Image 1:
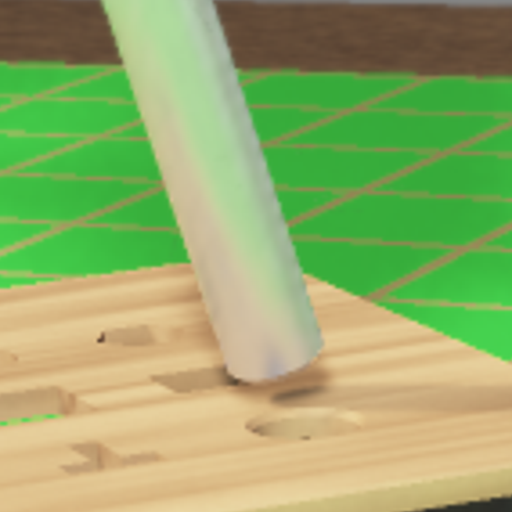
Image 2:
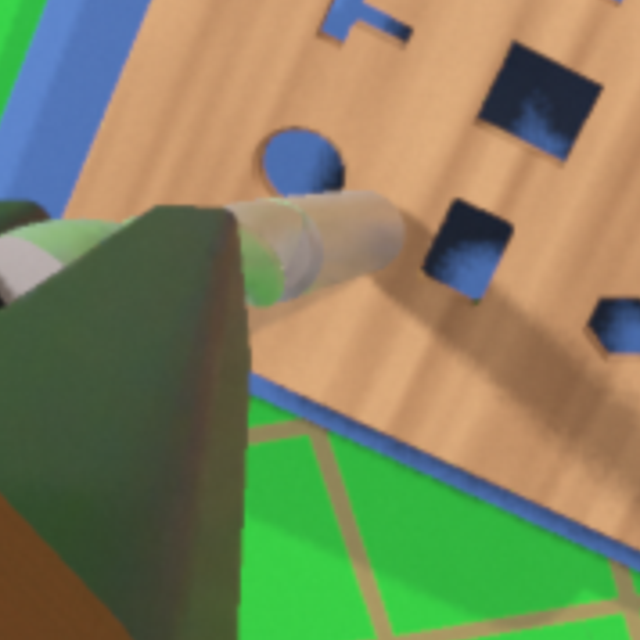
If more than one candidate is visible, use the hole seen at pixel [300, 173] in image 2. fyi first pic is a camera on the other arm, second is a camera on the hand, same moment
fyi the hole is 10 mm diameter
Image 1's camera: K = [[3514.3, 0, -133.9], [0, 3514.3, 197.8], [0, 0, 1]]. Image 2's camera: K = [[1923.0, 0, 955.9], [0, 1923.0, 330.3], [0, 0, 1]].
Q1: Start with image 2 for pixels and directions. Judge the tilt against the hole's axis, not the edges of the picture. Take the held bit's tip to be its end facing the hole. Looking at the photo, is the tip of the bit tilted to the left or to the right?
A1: To the left.
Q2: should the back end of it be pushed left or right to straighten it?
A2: left
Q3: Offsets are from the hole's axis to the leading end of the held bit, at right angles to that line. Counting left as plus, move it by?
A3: 7 mm
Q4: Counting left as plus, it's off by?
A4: -7 mm
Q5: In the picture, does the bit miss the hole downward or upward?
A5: It misses downward in the picture.
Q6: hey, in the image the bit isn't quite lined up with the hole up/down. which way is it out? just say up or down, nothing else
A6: down
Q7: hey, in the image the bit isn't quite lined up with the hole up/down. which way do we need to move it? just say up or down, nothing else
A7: up
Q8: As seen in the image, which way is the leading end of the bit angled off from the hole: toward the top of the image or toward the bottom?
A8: bottom
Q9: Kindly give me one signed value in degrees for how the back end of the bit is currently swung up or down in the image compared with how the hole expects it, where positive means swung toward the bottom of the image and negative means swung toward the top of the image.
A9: -17°
